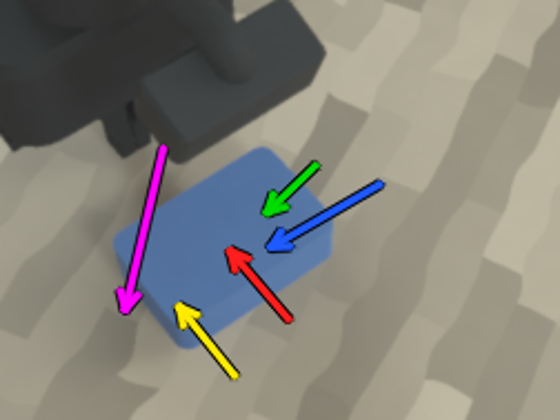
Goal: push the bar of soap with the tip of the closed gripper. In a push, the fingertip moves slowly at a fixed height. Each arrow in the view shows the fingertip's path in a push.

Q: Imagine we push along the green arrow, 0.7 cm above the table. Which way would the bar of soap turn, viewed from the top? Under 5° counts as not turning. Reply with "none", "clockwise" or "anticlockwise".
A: none
